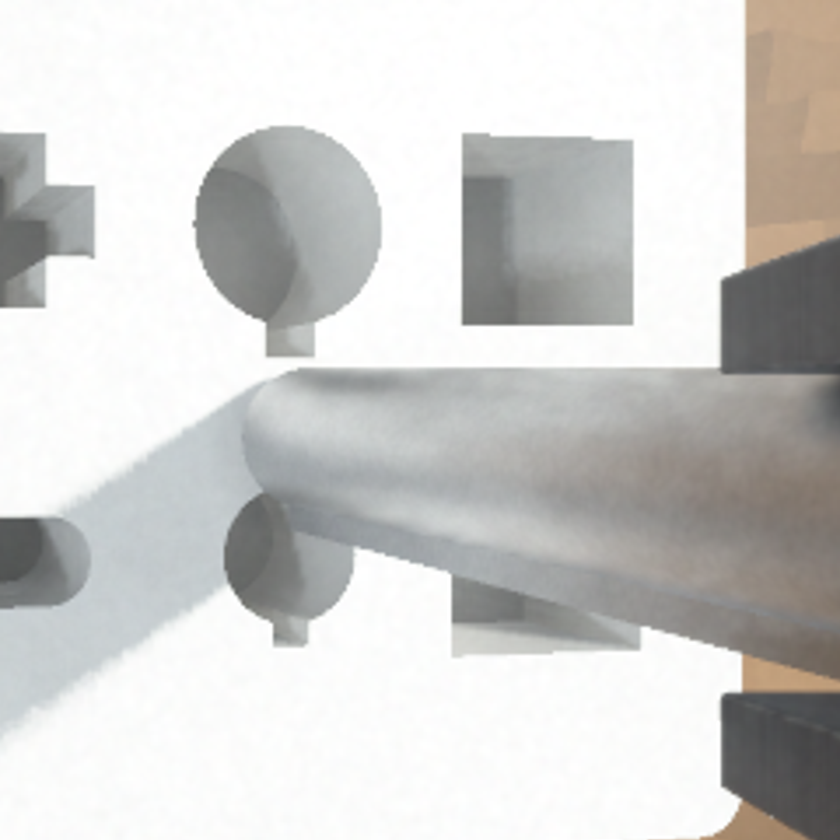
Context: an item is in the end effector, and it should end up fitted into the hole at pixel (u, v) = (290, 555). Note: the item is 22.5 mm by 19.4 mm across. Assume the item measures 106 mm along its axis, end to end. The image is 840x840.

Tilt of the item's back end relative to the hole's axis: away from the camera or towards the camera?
Away
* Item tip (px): [307, 437]
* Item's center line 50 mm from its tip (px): [525, 462]
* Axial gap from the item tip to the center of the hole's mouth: 3.2 mm
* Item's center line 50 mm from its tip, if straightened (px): [509, 439]
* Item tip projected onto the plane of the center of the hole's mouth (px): [298, 437]
